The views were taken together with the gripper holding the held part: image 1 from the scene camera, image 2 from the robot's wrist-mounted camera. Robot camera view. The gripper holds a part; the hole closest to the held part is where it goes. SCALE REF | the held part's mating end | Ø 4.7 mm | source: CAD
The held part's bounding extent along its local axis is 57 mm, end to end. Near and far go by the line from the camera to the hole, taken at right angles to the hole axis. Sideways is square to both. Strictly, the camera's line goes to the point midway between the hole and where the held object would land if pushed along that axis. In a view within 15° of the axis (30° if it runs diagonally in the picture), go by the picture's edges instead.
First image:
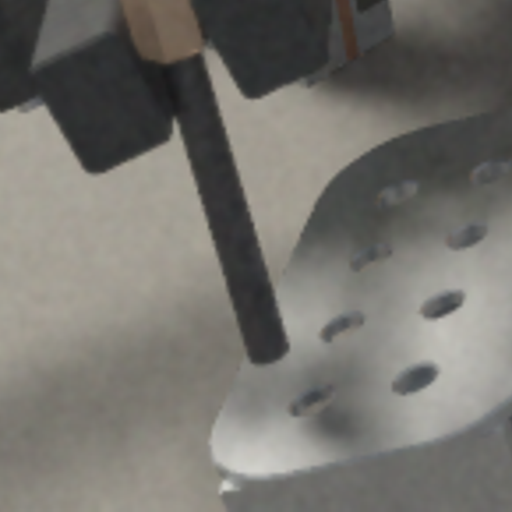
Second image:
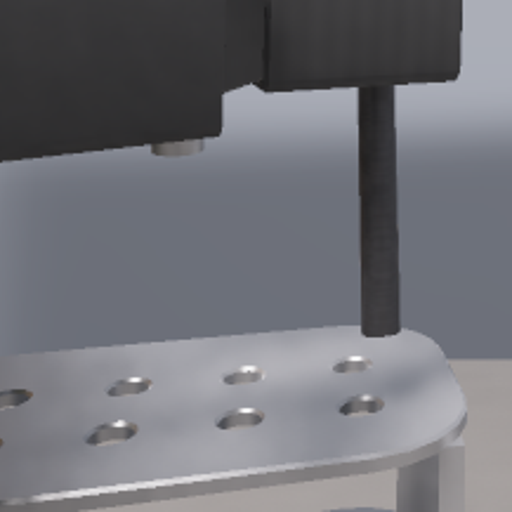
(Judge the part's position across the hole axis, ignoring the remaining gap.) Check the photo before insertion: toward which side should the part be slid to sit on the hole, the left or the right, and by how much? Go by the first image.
The right, 2.0 mm
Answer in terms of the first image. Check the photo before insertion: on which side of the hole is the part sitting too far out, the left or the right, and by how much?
The left, 2.0 mm
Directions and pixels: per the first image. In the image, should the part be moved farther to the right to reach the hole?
Yes
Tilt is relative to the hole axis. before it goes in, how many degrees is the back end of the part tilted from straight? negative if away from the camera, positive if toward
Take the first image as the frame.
+3°
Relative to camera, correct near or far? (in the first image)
Far
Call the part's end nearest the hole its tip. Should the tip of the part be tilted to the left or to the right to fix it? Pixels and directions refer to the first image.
The tip should be tilted to the right.
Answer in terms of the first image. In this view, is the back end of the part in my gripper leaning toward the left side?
No
